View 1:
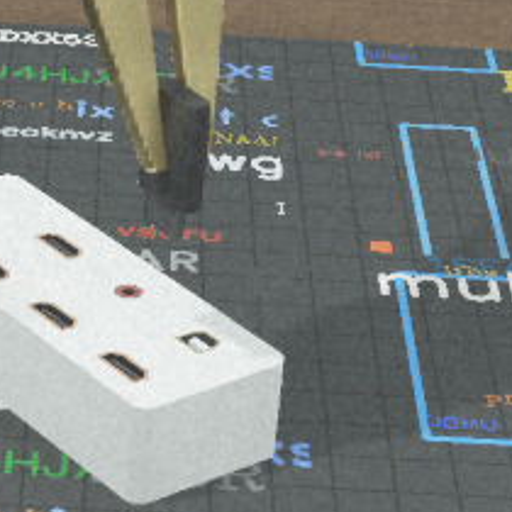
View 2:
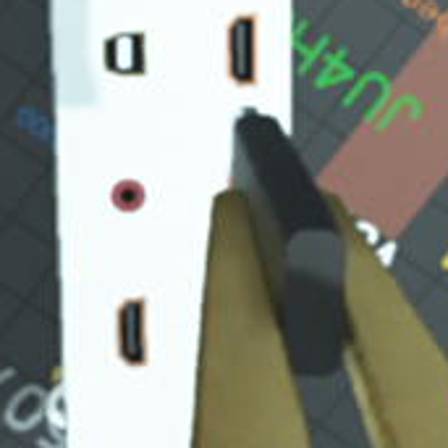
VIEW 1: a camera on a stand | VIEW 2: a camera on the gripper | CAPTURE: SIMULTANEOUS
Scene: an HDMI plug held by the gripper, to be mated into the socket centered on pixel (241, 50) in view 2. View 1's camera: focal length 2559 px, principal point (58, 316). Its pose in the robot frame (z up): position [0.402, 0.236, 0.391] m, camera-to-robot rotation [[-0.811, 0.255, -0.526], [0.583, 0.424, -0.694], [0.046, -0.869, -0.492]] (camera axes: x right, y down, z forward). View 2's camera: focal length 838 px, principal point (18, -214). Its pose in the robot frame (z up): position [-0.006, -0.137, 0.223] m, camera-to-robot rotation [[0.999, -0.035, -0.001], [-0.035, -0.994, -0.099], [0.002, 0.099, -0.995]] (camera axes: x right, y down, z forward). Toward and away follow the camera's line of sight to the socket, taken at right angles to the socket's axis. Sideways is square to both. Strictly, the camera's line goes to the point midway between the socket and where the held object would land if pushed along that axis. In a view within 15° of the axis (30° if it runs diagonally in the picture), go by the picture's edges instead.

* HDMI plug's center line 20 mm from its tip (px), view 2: (274, 215)

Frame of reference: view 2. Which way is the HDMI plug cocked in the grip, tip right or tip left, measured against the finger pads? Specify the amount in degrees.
1° right
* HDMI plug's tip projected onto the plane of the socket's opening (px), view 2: (194, 51)

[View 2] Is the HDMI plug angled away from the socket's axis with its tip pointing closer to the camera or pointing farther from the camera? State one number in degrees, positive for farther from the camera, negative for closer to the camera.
+2
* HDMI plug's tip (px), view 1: (165, 229)
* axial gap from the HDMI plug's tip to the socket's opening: 38 mm
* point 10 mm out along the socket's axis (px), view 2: (255, 70)
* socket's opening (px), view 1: (125, 366)
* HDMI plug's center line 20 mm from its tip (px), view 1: (173, 158)
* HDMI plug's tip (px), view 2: (241, 144)
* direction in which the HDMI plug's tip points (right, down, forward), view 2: [0.03, -0.09, 1.00]

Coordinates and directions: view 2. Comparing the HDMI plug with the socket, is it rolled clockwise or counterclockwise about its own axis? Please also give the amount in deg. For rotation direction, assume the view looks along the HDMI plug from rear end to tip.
2° clockwise
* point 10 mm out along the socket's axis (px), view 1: (127, 332)
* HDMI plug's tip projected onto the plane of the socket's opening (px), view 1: (156, 355)
